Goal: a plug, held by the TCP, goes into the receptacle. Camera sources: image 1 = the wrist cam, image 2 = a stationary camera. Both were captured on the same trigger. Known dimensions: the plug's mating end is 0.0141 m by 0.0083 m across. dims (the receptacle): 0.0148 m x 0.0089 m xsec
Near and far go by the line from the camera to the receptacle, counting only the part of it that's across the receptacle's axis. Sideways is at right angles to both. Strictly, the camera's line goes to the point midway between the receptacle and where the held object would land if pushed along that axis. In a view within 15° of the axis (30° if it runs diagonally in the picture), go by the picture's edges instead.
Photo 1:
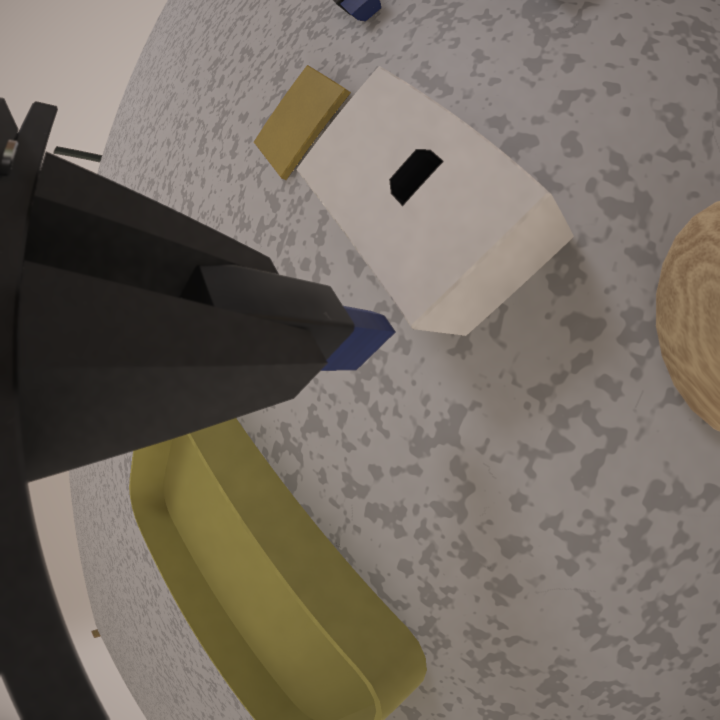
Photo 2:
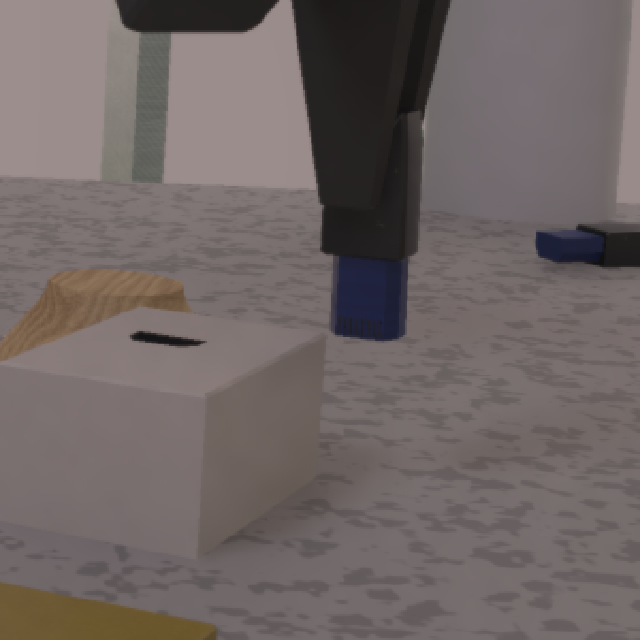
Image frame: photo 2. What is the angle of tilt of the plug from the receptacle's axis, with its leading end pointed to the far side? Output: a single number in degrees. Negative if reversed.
0
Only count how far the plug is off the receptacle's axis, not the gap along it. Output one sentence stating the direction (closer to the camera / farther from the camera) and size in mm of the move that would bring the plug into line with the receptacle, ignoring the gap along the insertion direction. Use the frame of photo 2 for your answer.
Move it 11.0 mm closer to the camera.
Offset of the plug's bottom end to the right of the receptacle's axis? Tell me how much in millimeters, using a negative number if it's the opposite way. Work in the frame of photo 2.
39.4
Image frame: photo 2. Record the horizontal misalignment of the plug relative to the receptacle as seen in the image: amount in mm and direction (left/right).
39.4 mm right
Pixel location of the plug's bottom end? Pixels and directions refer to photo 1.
(367, 338)
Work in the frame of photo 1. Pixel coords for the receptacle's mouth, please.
(412, 173)
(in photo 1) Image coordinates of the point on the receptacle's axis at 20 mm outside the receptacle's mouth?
(358, 138)
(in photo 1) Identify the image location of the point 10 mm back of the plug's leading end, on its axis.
(339, 335)
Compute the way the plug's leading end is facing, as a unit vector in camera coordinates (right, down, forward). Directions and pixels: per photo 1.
[0.62, 0.01, 0.79]
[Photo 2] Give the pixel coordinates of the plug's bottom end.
(365, 335)
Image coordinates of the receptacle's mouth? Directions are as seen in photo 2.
(165, 339)
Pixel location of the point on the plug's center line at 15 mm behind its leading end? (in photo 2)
(368, 261)
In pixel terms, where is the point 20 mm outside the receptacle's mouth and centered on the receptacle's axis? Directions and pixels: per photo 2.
(171, 240)
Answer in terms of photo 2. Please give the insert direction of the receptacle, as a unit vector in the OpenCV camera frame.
[-0.05, 0.99, 0.13]
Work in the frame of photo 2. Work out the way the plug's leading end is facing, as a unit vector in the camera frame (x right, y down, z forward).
[-0.03, 0.99, 0.12]
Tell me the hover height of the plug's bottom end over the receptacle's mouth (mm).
1.8
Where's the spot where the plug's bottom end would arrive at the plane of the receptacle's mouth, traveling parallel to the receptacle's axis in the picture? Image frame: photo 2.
(364, 343)
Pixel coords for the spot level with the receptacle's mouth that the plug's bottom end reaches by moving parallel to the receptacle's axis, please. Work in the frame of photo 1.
(372, 338)
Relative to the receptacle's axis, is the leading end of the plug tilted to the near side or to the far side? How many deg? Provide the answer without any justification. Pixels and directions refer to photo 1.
1° to the far side
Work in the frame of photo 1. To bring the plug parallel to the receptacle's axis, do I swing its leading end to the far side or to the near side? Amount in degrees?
1° to the near side
